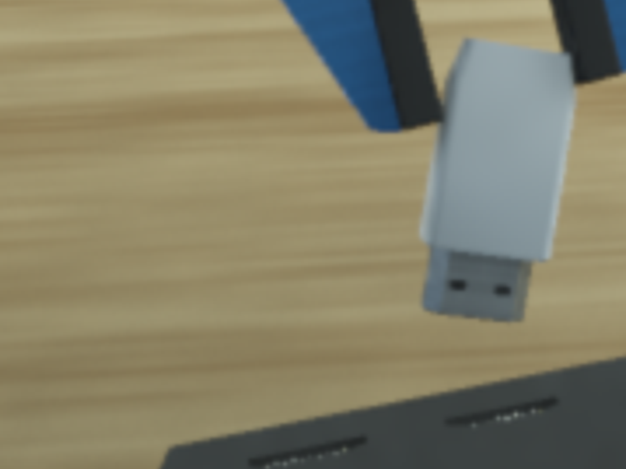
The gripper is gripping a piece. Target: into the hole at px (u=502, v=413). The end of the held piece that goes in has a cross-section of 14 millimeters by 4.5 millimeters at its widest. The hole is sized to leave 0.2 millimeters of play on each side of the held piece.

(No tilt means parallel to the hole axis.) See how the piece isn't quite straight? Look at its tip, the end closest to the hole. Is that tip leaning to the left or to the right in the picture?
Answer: Left
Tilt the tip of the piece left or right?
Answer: Right
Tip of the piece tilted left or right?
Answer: Left
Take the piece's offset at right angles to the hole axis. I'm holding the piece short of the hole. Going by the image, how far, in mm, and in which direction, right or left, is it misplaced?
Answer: 2.0 mm, left
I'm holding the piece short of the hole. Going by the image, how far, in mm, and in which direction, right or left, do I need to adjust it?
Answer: 2.0 mm, right
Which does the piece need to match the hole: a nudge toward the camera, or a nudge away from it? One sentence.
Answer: It needs a nudge toward the camera.
